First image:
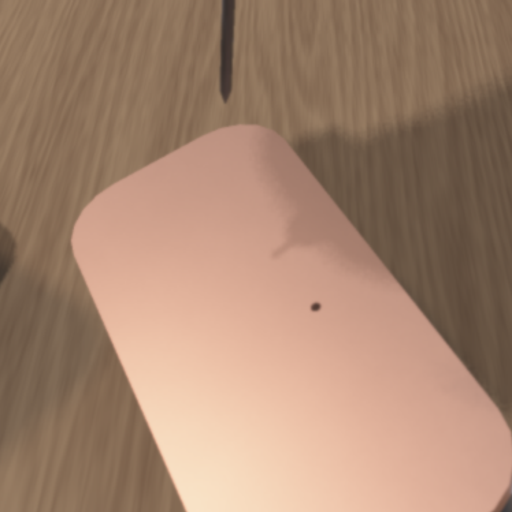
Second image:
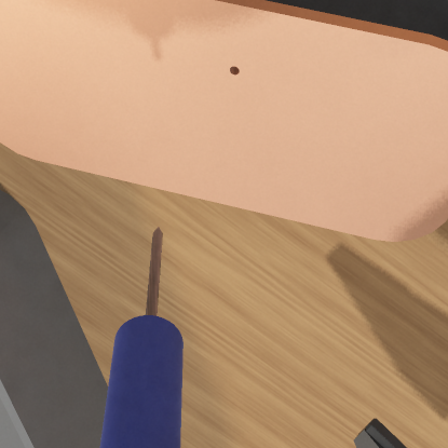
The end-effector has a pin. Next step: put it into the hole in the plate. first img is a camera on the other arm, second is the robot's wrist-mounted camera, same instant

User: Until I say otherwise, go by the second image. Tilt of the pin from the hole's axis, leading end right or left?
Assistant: Left
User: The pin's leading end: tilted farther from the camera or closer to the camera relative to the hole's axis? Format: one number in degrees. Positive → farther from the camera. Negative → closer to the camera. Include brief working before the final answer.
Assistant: If it were straight, the pin would be seen about 46° from end-on
It's seen about 28° from end-on
Its rear end leans 46 - 28 = 18° closer to the camera, so its leading end points farther from the camera
Final answer: 18
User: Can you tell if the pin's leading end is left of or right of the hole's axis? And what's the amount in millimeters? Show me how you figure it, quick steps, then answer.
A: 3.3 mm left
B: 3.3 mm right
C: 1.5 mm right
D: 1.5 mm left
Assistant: Leading end at (158, 227), hole at (234, 70)
Gap along the axis ≈ 52.0 mm
Pushed straight in, it lands at (226, 72)
Its miss has a component of 7.0 px left
Scale that way ≈ 4.58 px/mm
Offset = 7.0 / 4.58 = 1.5 mm
Final answer: D
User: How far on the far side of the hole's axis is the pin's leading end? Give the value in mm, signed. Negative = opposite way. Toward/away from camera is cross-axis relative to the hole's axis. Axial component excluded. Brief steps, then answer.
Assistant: The second image: leading end at (158, 227), hole at (234, 70)
The first image: leading end at (225, 103), hole at (315, 307)
Let g be the gap along the axis, d the offset away from the second image's camera, and s the offset to the right in the second image
s ≈ -1.5 mm
In the second image it looks 31.1 mm out along the axis: 0.58 g + 0.82 d = 31.1
In the first image it looks -1.1 mm across the axis (right is positive): -1.0 d - 0.08 s = -1.1
Solving: g = 51.9 mm, d = 1.2 mm
Final answer: 1.2
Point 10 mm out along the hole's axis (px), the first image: (303, 276)
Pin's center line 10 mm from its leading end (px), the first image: (226, 51)
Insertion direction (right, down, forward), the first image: [0.26, 0.57, 0.78]
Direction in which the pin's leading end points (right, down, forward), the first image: [-0.09, 0.52, 0.85]
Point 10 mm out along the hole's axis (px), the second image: (223, 96)
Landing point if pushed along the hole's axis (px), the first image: (308, 303)
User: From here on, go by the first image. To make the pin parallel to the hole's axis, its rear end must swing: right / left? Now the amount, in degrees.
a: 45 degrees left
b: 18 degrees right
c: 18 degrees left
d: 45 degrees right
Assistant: c
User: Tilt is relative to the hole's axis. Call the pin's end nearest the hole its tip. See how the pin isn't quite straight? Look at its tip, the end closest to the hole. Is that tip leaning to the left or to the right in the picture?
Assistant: Left
